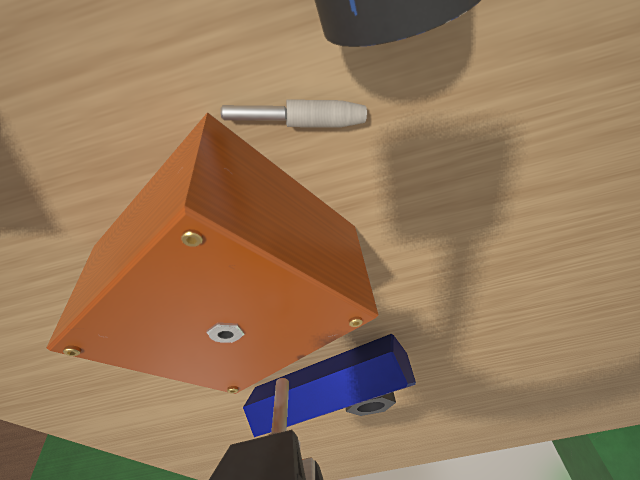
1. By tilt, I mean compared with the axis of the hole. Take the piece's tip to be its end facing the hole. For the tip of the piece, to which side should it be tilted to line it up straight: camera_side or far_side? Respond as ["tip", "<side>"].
["tip", "camera_side"]

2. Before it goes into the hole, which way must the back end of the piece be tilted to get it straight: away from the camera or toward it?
The back end must be tilted 14° away from the camera.

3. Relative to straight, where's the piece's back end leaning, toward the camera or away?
It's leaning toward the camera.

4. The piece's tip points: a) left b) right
b

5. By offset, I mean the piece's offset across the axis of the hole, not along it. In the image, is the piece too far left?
No

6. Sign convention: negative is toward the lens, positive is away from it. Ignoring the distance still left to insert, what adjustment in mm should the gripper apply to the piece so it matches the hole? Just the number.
-9.6

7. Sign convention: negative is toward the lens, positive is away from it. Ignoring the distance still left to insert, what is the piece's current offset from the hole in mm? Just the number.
9.6
